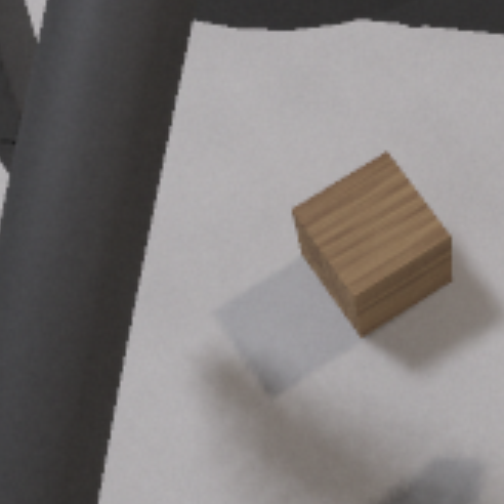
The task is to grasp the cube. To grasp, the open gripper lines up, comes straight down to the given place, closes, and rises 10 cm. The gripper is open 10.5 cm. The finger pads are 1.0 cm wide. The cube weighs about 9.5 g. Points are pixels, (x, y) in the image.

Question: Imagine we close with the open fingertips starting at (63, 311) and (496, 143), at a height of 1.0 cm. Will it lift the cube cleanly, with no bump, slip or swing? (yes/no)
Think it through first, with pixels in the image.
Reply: Way in: clear.
The fingers overlap it by 1.5 cm from their tips.
They meet a corner or a slope.
That's too steep for friction to hold.
Answer: no
